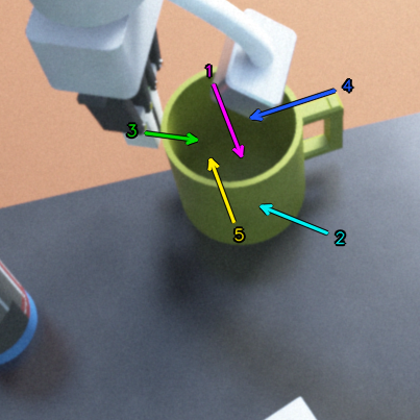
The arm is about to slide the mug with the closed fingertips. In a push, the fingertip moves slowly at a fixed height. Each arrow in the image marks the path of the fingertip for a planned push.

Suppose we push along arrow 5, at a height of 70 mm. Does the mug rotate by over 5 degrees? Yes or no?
Yes
